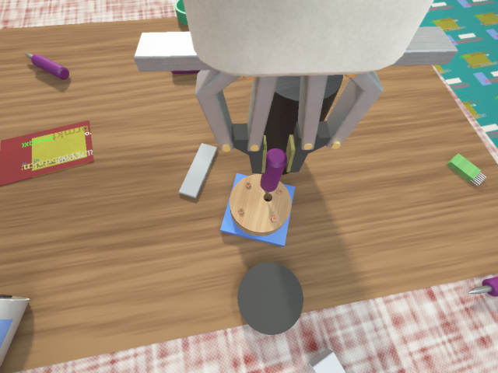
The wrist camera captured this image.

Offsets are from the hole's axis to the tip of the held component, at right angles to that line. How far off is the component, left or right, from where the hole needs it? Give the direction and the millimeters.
2.6 mm left

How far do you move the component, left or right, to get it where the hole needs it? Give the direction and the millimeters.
2.6 mm right
